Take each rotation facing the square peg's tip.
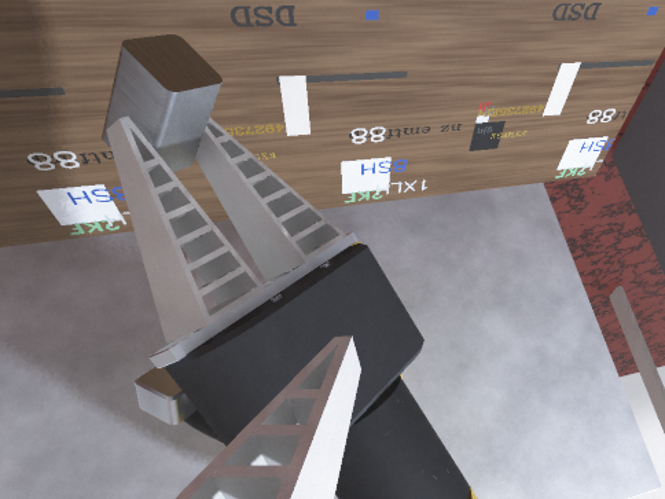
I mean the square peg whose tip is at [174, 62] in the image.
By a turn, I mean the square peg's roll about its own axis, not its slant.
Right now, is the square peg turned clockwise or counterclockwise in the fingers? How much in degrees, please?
3.0 degrees clockwise
